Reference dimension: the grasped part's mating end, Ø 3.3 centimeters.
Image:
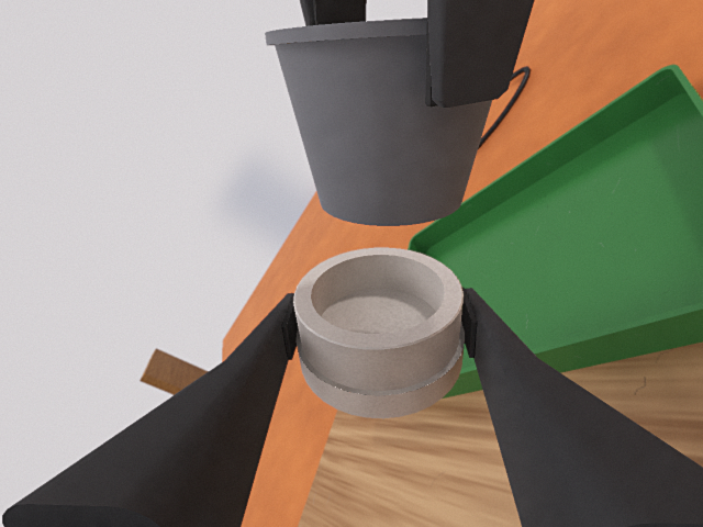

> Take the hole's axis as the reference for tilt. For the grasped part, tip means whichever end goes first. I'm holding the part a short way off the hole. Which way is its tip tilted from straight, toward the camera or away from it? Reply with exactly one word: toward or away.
toward
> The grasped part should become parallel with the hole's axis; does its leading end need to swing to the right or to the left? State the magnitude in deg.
2° right
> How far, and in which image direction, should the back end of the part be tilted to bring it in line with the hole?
2° to the left
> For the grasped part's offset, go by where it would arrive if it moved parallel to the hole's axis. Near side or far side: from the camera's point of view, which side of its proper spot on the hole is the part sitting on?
Near side
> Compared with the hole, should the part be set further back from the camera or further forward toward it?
Further back
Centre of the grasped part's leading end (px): (390, 197)
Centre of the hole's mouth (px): (376, 288)
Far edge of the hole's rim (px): (376, 254)
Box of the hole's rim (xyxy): [311, 254, 444, 333]
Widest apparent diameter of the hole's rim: 134 px
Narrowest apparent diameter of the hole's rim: 78 px
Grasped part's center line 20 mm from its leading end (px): (390, 107)
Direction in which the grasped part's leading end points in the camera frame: [0.05, 0.87, 0.49]
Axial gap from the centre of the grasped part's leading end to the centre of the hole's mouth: 29.6 mm
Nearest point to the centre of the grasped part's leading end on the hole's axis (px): (371, 191)
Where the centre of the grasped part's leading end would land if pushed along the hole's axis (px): (392, 297)
